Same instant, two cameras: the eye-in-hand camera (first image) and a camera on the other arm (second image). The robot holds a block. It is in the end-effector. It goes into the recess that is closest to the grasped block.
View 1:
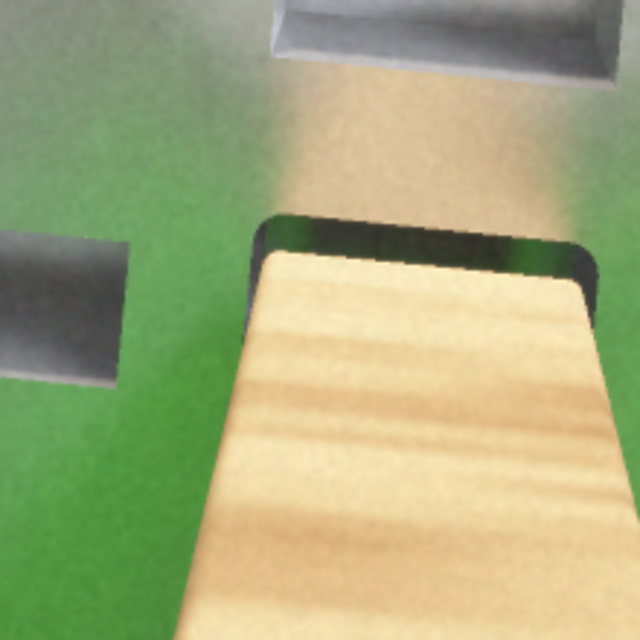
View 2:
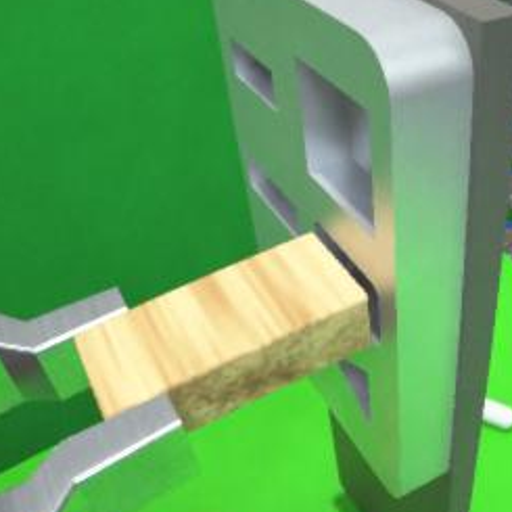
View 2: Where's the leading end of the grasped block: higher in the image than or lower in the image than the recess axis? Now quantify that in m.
0.000 m
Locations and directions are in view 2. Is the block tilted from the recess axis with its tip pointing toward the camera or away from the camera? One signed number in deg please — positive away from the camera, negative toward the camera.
0.2
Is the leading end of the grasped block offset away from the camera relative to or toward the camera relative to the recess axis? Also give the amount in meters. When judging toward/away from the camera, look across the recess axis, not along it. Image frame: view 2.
away, 0.001 m
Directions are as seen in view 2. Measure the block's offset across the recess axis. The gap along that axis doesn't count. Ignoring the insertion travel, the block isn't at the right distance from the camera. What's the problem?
It's too far from the camera.
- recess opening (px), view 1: x=417, y=345
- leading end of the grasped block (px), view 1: x=414, y=366
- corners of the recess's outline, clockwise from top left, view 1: x=255, y=210, x=601, y=245, x=580, y=481, x=232, y=445
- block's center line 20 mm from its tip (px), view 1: x=413, y=589
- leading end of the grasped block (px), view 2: x=341, y=287
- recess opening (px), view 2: x=346, y=283
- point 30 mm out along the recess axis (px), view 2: x=225, y=337
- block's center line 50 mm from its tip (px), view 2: x=135, y=381
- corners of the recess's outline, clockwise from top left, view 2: x=313, y=217, x=377, y=289, x=381, y=351, x=321, y=278
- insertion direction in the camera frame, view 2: [0.86, -0.41, 0.31]
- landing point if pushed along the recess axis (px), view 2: x=346, y=285
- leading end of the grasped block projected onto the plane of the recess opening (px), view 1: x=414, y=353
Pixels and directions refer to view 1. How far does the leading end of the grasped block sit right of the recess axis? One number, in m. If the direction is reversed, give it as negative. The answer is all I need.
0.000
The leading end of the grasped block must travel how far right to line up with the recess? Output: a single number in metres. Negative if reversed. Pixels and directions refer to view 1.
0.000
